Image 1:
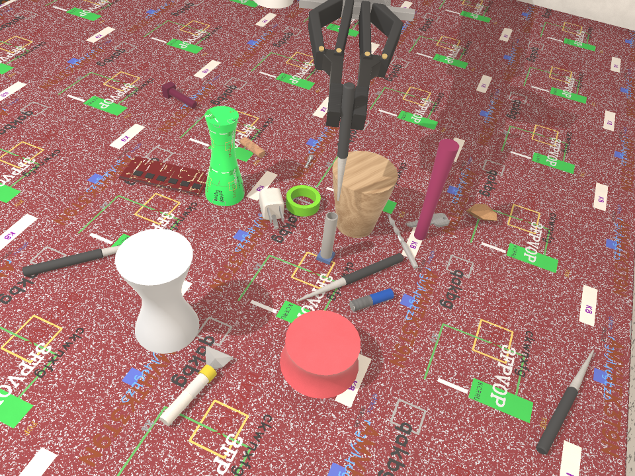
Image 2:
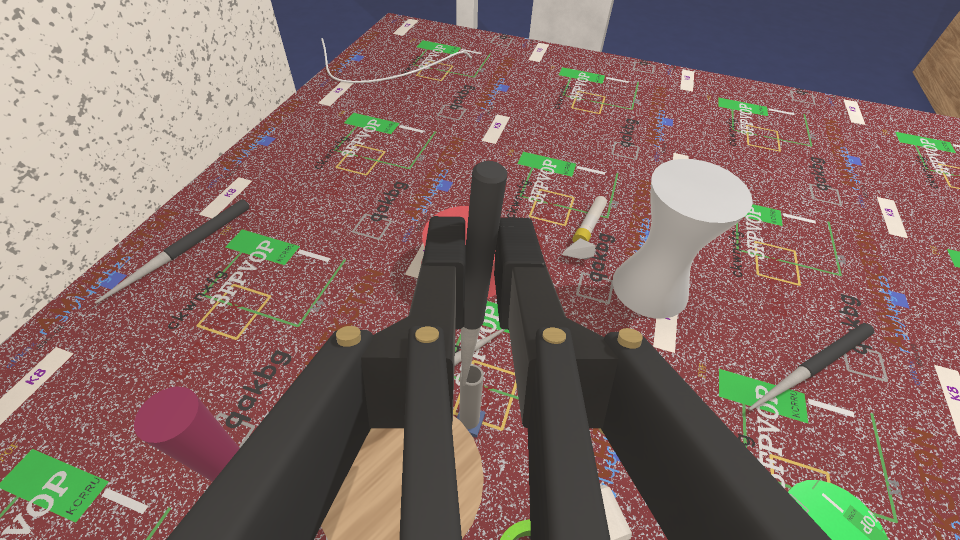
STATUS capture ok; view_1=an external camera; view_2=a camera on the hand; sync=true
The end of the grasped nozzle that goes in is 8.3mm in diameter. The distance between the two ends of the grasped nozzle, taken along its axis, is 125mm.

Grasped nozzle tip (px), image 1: [338, 200]
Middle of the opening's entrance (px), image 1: [331, 215]
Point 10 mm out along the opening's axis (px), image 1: [333, 208]
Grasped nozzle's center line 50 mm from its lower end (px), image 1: [342, 159]
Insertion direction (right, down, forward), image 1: [-0.09, 0.68, 0.72]
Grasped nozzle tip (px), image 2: [463, 384]
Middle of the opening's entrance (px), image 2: [471, 374]
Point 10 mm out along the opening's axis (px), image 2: [472, 364]
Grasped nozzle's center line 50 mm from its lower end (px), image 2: [470, 325]
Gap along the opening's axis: 10.7 mm
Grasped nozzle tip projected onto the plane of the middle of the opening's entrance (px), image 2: [463, 394]
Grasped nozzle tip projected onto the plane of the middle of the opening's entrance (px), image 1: [337, 208]
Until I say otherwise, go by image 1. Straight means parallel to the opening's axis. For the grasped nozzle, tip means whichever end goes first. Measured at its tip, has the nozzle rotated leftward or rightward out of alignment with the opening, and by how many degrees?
Rightward, 3°
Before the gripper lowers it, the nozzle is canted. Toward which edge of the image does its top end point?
Left
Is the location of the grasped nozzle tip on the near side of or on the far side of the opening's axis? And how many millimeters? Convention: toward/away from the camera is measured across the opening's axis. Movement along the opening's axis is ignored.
Far side, 11.0 mm
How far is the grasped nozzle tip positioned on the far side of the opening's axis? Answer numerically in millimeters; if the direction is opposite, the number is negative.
11.0
